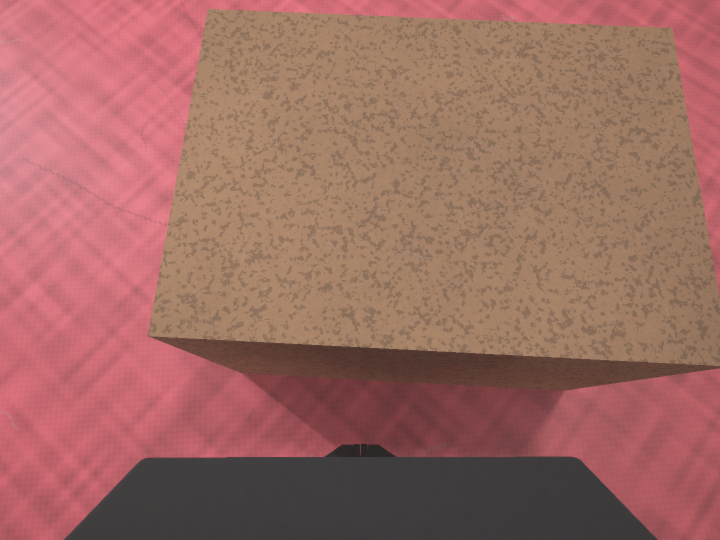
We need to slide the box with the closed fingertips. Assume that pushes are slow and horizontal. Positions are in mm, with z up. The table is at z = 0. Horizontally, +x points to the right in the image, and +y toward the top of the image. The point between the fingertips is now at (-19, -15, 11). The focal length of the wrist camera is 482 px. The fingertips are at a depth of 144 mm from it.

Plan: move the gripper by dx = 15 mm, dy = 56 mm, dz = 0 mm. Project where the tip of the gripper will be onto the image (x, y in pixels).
(405, 276)

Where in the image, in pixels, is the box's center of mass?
(417, 232)

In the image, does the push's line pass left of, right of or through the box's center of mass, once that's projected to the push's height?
Through it

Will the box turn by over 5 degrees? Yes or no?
No

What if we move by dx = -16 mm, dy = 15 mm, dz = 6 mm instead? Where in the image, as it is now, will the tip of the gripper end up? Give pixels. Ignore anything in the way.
(305, 402)
